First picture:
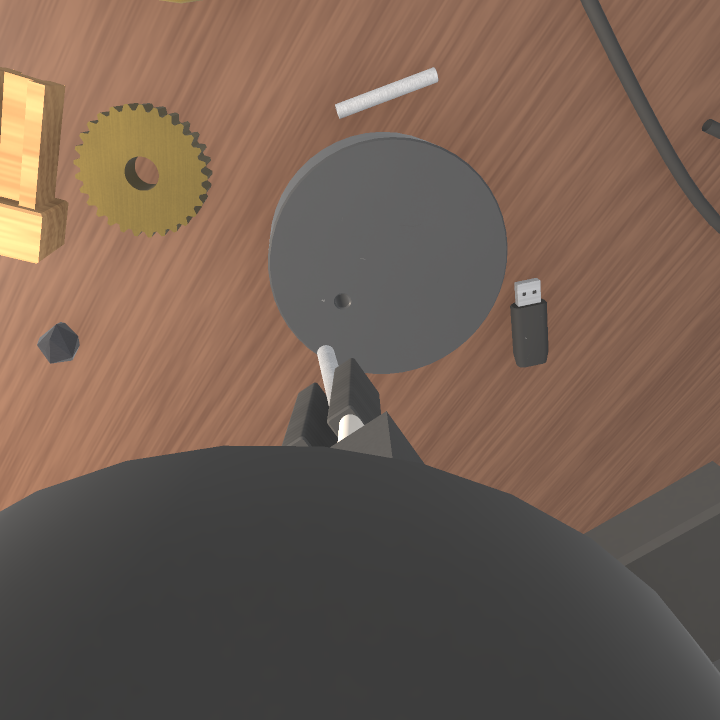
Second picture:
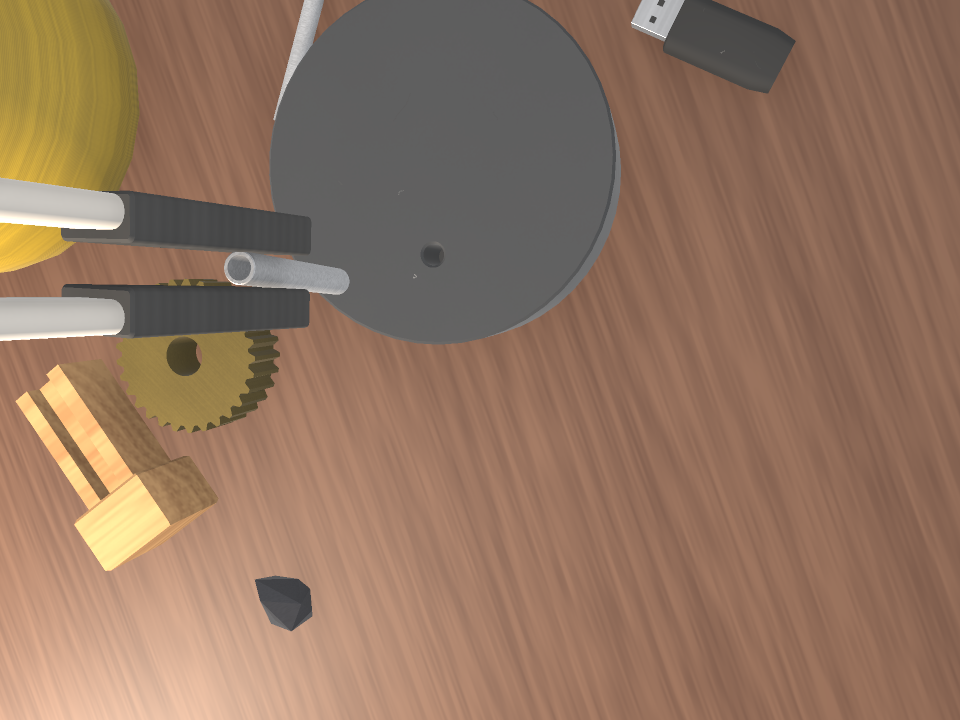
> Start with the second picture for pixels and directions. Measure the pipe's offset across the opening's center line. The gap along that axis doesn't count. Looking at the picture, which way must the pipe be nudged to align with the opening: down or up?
Up
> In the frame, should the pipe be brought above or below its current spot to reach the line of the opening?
Above
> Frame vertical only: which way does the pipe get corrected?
Toward the top
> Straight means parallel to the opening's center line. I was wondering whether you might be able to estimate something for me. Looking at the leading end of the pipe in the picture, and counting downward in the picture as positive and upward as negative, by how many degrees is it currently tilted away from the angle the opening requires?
+2.7°
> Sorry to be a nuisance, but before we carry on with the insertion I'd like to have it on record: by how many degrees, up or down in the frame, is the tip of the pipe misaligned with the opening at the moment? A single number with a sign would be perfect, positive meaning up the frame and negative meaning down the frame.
-2.7°
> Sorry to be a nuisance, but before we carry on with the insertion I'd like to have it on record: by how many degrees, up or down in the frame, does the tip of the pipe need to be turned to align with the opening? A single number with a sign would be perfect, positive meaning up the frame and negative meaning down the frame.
+2.7°
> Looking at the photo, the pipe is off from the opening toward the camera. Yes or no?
No
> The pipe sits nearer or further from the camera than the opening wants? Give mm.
Further, 6.5 mm.
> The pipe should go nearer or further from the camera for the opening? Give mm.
Nearer, 6.5 mm.
